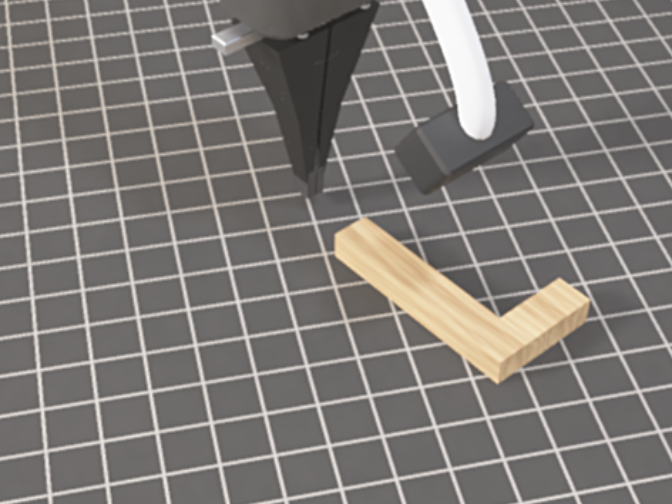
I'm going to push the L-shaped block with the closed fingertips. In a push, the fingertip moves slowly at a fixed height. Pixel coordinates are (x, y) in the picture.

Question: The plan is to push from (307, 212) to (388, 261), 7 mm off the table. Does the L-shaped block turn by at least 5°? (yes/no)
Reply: no
